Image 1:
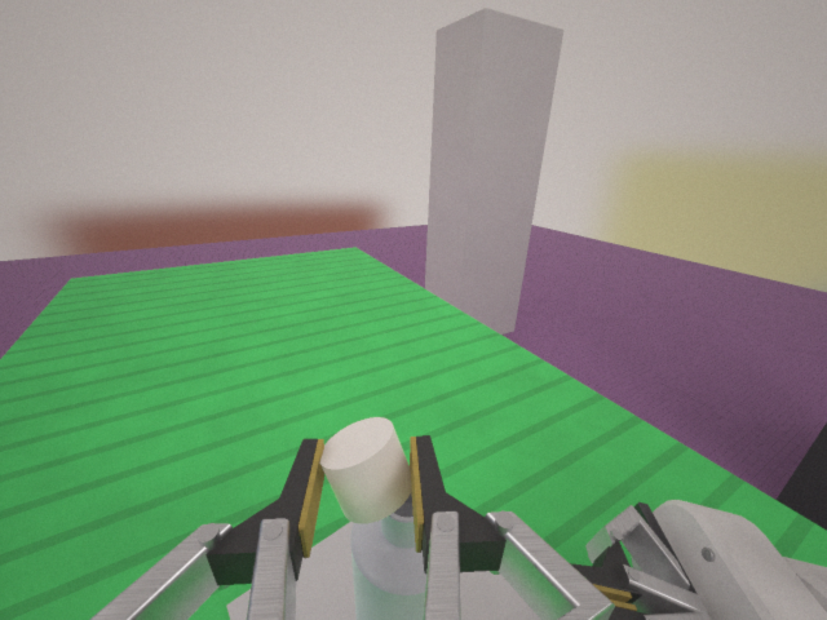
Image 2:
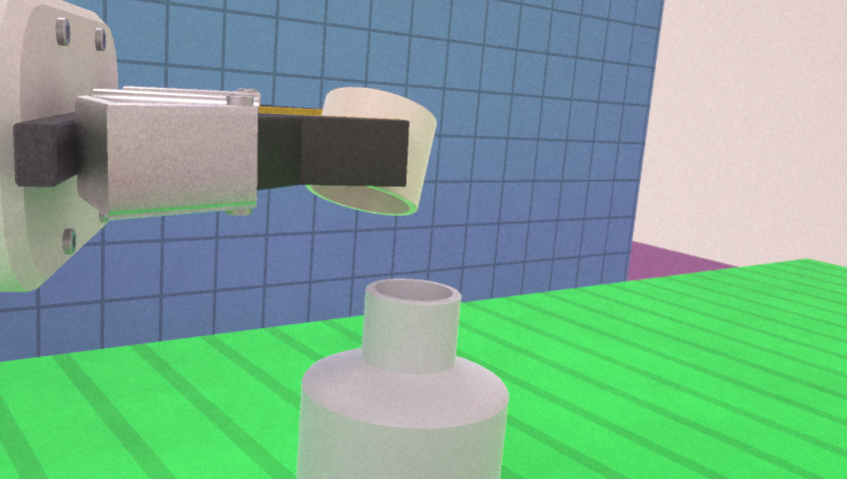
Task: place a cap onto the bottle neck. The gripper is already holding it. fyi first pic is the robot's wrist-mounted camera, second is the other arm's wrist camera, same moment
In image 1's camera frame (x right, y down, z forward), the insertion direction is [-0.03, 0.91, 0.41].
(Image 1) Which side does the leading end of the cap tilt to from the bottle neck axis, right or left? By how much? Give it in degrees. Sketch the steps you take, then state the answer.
Leading end at (378, 492)
20 mm back along its center line: (357, 442)
If it were straight, that would be at (377, 447)
The difference has a component of 22.0 px left
At about 3.15 px/mm, that's 22.0 / 3.15 = 7.0 mm
Its rear end leans asin(7.0 / 20) = 20° that way, so its leading end points right
Answer: right, 20°
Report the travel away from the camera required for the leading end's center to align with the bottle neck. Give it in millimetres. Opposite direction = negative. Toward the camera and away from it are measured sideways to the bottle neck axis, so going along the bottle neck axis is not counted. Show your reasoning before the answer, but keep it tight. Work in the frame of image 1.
Image 1: leading end at (378, 492), bottle neck at (407, 496)
Image 2: leading end at (360, 198), bottle neck at (413, 290)
Let g be the gap along the axis, d the offset away from image 1's camera, and s the offset to the right in image 1
s ≈ -10.2 mm
In image 1 it looks 1.1 mm out along the axis: 0.61 g + 0.79 d + 0.04 s = 1.1
In image 2 it looks 19.0 mm out along the axis: 0.97 g + 0.04 d - 0.25 s = 19.0
Solving: g = 17.4 mm, d = -11.6 mm
Answer: +11.6
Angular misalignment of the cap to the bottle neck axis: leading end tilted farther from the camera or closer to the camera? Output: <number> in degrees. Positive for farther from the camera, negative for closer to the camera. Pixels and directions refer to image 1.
-12
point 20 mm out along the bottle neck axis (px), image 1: (408, 458)
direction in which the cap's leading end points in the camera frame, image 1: [0.33, 0.92, 0.21]
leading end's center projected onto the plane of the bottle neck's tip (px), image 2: (355, 276)
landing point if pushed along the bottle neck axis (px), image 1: (379, 526)
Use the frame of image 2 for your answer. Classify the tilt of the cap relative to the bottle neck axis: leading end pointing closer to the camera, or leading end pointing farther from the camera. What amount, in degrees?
closer, 22°
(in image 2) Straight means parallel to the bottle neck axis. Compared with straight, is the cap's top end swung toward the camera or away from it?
The top end is swung away from the camera.
